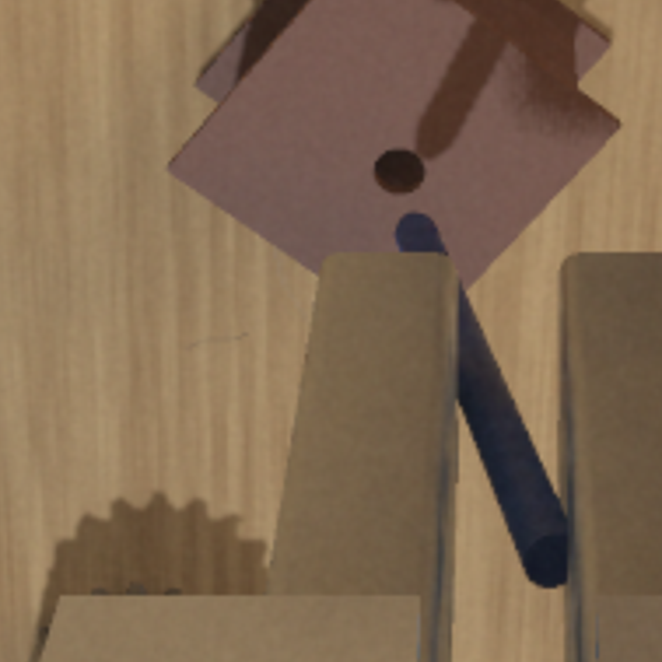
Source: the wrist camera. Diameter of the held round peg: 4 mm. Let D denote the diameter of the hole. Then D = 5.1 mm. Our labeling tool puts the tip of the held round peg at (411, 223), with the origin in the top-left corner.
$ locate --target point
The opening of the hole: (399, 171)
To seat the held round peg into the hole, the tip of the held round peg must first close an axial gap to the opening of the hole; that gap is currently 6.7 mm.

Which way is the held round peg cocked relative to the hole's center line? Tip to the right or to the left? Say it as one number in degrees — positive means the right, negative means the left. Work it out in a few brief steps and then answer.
Tip at (411, 223)
50 mm back along its center line: (519, 481)
If it were straight, that would be at (380, 572)
The difference has a component of 128.6 px to the right
At about 13.95 px/mm, that's 128.6 / 13.95 = 9.2 mm
Its back end leans asin(9.2 / 50) = 11° that way, so its tip points to the left
So: -11
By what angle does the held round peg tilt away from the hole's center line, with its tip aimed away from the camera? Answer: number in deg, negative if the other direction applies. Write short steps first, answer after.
Tip at (411, 223)
50 mm back along its center line: (519, 481)
If it were straight, that would be at (380, 572)
The difference has a component of 89.8 px nearer to the camera
At about 11.48 px/mm, that's 89.8 / 11.48 = 7.8 mm
Its back end leans asin(7.8 / 50) = 9° that way, so its tip points further from the camera
So: 9
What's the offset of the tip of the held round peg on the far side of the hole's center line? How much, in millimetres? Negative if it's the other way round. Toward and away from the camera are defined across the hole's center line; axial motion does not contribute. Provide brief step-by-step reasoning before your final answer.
Tip at (411, 223), hole at (399, 171)
Gap along the axis ≈ 6.7 mm
Pushed straight in, it lands at (414, 189)
Its miss has a component of 16.3 px further from the camera
Scale that way ≈ 9.0 px/mm
Offset = 16.3 / 9.0 = 1.8 mm
So: 1.8
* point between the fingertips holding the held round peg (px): (507, 366)
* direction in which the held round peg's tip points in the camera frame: [-0.20, -0.23, 0.95]
